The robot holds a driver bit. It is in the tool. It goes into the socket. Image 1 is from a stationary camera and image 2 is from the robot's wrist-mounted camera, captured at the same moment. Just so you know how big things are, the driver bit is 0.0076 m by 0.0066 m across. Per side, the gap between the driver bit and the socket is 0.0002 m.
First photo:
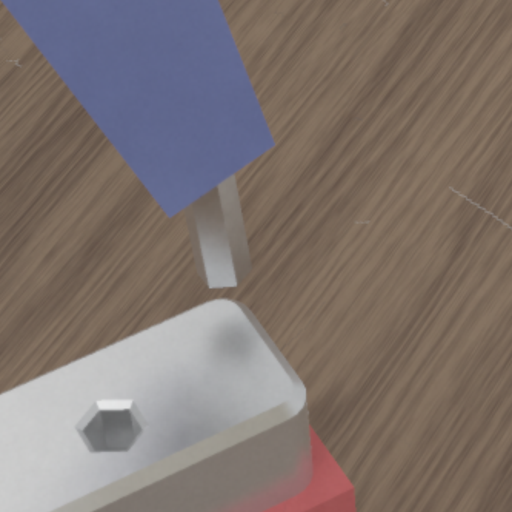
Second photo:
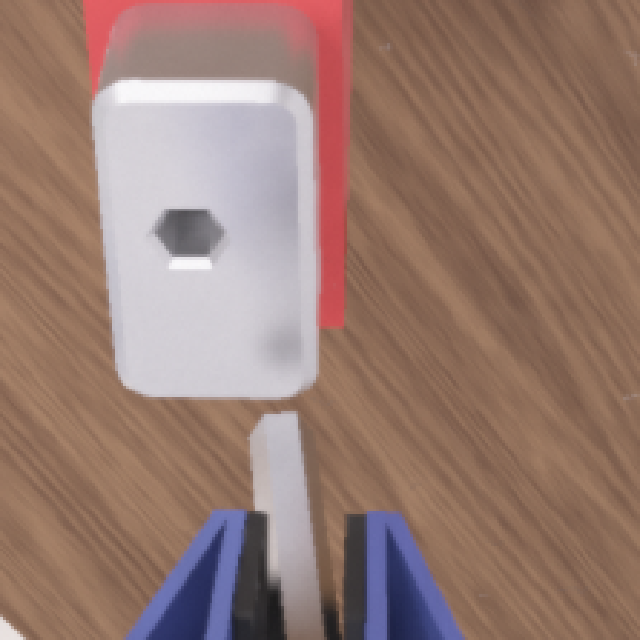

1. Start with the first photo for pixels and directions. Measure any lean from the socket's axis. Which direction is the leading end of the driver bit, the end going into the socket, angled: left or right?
right

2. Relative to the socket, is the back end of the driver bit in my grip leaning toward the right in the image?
No

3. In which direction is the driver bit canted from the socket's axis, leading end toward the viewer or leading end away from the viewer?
Toward

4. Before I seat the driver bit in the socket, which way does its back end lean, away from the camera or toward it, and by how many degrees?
Away from the camera, by 6.7 degrees.

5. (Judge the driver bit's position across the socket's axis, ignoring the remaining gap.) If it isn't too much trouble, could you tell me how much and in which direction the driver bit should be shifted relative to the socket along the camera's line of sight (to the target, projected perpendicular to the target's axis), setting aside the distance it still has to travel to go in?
17.3 mm toward the camera

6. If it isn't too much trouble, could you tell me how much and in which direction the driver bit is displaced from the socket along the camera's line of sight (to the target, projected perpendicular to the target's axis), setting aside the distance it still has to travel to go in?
17.3 mm away from the camera
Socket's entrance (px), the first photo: (111, 425)
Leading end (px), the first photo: (225, 273)
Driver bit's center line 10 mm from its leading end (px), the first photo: (214, 217)
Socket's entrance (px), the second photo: (188, 238)
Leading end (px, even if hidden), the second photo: (281, 432)
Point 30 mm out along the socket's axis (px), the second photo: (160, 422)
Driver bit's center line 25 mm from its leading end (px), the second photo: (299, 597)
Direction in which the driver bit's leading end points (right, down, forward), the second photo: [-0.08, -0.50, 0.86]
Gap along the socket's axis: 7.0 mm
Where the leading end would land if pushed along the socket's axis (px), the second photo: (283, 390)
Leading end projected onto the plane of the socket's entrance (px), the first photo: (229, 307)
